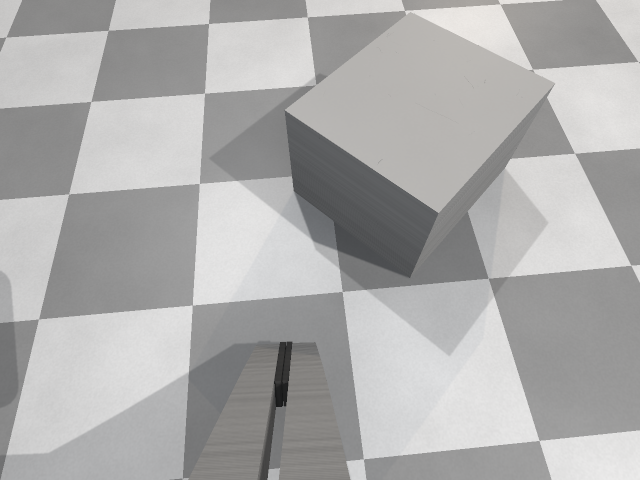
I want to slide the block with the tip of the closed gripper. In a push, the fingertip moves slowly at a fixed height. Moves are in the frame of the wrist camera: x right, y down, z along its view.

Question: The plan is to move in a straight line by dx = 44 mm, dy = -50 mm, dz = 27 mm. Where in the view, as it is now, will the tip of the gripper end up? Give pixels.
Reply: (412, 194)

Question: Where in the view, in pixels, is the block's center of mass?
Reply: (410, 143)

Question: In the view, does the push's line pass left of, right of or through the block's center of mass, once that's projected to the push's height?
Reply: Right of it

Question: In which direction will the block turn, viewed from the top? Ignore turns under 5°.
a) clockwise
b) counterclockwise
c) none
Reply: b

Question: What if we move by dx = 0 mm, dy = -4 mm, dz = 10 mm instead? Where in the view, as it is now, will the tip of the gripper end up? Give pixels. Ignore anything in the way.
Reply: (289, 332)

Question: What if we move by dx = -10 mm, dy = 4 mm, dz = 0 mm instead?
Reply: (252, 364)
